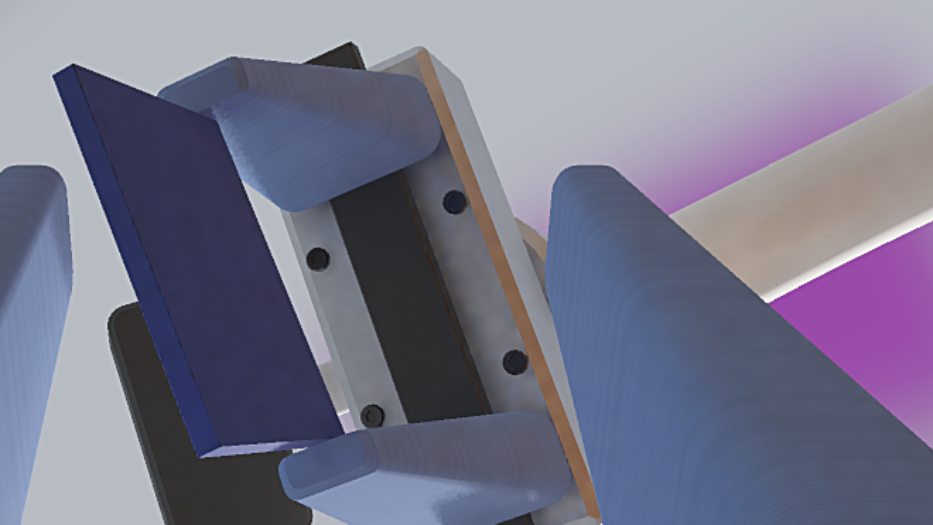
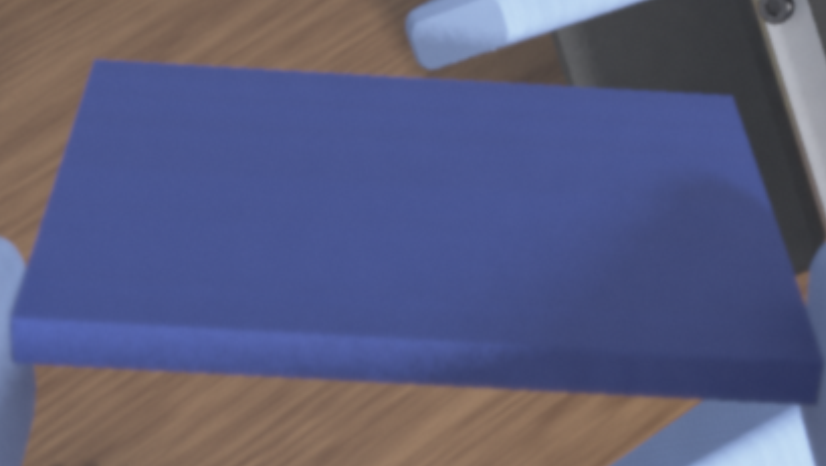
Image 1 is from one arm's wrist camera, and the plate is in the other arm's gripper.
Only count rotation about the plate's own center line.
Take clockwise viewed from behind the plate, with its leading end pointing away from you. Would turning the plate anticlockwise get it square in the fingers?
yes
